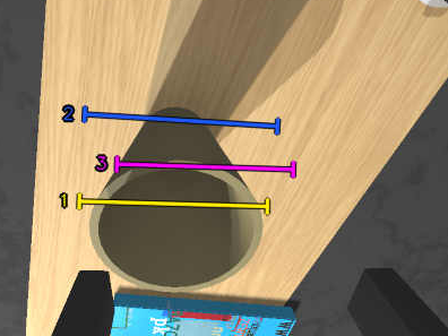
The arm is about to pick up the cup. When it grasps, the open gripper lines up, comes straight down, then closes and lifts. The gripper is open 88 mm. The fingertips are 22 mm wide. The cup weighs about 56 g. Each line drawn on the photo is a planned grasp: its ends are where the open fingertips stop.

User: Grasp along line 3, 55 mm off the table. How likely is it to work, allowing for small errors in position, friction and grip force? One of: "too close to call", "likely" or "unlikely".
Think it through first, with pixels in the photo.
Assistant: Open fingertips: (117, 164) and (293, 169)
Way in: a finger hits the cup at (98, 200).
Answer: unlikely
